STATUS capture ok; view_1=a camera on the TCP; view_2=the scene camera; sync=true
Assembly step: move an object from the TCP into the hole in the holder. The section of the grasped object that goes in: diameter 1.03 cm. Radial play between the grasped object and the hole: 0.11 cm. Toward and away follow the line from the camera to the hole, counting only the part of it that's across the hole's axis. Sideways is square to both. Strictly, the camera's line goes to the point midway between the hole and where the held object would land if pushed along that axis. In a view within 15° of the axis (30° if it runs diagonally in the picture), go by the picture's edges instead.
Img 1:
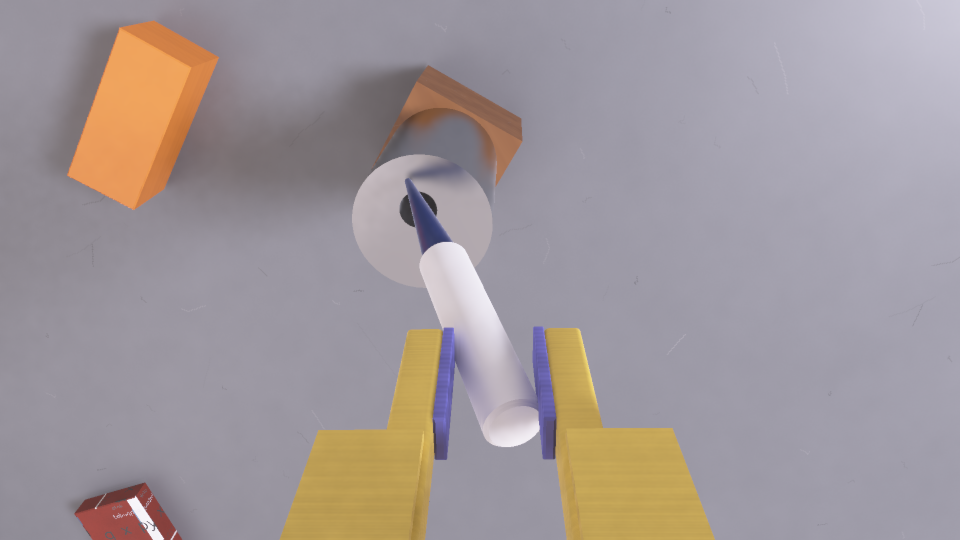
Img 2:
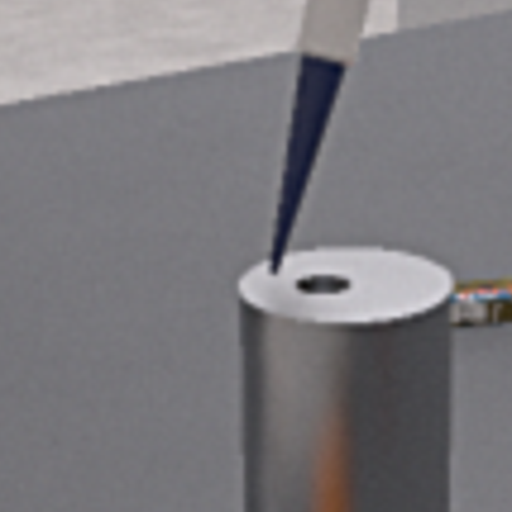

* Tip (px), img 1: (407, 181)
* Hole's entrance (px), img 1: (418, 209)
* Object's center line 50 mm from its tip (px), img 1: (445, 266)
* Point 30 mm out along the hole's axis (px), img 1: (406, 242)
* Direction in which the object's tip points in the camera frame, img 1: [-0.27, -0.55, 0.79]
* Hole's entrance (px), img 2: (323, 284)
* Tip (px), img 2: (273, 273)
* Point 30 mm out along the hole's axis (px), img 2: (322, 153)
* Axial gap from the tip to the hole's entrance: 3.0 mm
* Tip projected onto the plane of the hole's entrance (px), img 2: (273, 286)
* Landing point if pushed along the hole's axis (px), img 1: (409, 178)
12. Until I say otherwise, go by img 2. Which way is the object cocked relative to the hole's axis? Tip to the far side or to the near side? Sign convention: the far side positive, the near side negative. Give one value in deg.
-16.1
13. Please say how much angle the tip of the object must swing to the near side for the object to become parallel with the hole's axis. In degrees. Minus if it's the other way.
-16.1
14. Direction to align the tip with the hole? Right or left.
Right
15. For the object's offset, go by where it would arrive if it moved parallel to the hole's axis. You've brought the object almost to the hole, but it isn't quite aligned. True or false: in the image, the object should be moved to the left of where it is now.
False
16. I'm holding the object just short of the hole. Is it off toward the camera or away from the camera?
It's off toward the camera.
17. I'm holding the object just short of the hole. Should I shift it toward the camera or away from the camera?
I should shift it away from the camera.
